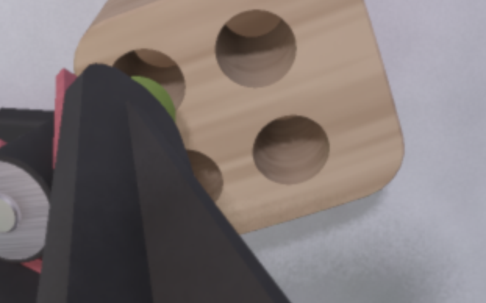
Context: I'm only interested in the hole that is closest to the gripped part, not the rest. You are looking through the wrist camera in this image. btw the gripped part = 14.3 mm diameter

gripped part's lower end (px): (139, 114)
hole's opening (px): (145, 86)
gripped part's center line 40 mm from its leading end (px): (41, 185)
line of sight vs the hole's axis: 23 deg
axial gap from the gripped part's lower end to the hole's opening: 13.1 mm
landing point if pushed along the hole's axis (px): (148, 88)
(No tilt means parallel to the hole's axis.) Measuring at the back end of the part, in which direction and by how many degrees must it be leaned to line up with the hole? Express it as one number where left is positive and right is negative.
-13°
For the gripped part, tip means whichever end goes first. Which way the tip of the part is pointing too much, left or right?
It points too much to the right.
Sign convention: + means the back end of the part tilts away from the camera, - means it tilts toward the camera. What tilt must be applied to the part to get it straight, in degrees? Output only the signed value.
+5
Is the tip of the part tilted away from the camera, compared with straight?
Yes
